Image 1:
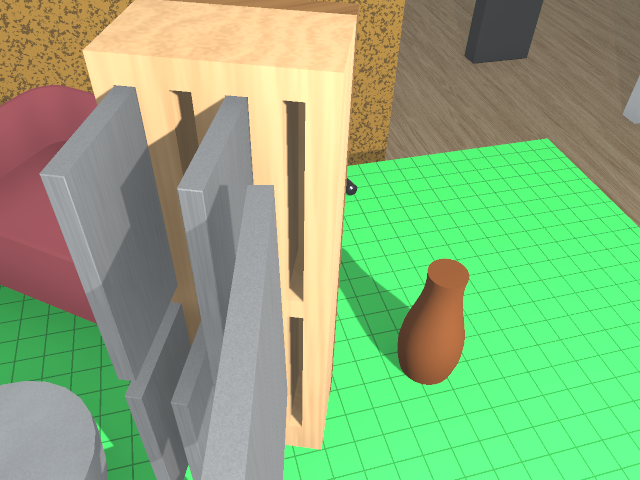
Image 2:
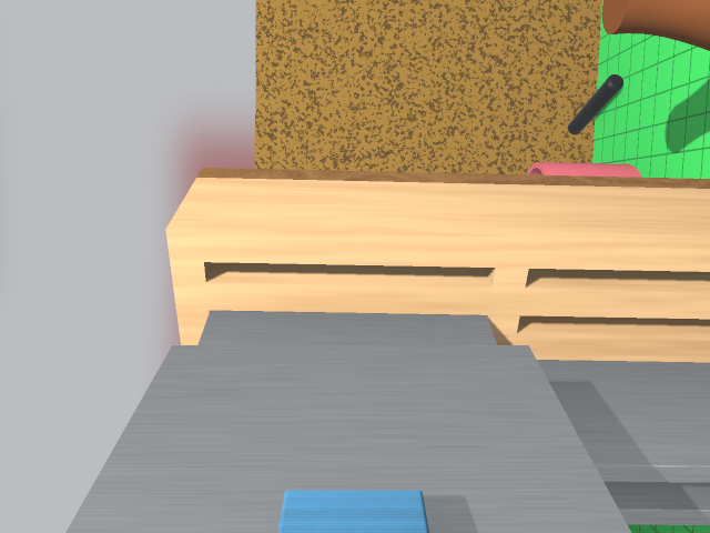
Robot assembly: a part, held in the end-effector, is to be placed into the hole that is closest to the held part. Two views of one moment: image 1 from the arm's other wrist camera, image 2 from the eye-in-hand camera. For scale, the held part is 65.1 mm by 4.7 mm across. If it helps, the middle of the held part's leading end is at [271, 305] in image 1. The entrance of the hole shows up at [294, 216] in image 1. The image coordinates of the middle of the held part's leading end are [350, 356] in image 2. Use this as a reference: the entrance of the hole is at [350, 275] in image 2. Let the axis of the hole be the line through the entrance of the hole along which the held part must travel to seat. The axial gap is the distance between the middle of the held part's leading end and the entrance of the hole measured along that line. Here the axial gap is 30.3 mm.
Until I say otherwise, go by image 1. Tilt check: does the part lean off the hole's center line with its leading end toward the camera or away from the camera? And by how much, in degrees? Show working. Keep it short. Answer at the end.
Leading end at [271, 305]
30 mm back along its center line: [260, 433]
If it were straight, that would be at [238, 432]
The difference has a component of 3.1 px toward the camera
At about 2.72 px/mm, that's 3.1 / 2.72 = 1.1 mm
Its tail end leans asin(1.1 / 30) = 2° that way, so its leading end points away from the camera
Answer: Away, 2°
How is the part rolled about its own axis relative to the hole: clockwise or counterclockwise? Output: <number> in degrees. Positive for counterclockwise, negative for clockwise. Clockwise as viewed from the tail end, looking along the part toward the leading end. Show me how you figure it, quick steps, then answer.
Across its leading end, its midline runs from [260, 305] to [281, 305]
Matched to the hole, that would run from [260, 305] to [282, 305]
So it's rolled about 1° counterclockwise
Answer: 1
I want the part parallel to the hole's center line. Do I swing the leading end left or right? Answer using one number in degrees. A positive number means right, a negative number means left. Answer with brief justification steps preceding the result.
Leading end at [271, 305]
30 mm back along its center line: [260, 433]
If it were straight, that would be at [238, 432]
The difference has a component of 21.9 px right
At about 5.62 px/mm, that's 21.9 / 5.62 = 3.9 mm
Its tail end leans asin(3.9 / 30) = 7° that way, so its leading end points left
Answer: 7
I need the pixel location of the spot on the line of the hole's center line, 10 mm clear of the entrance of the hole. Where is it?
[287, 242]
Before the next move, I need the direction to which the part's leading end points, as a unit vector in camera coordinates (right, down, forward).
[0.00, -0.67, 0.74]
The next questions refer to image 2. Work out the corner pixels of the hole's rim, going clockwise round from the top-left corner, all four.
[203, 262], [495, 267], [492, 287], [206, 282]
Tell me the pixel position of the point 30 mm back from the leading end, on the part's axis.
[349, 462]
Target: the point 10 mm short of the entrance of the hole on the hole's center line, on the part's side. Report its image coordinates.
[350, 298]
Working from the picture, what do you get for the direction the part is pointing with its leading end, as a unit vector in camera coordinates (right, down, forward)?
[0.00, -0.36, 0.93]
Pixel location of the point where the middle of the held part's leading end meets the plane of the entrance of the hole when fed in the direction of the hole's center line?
[349, 274]
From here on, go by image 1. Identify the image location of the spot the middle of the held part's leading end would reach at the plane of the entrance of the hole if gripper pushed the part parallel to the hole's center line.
[294, 216]
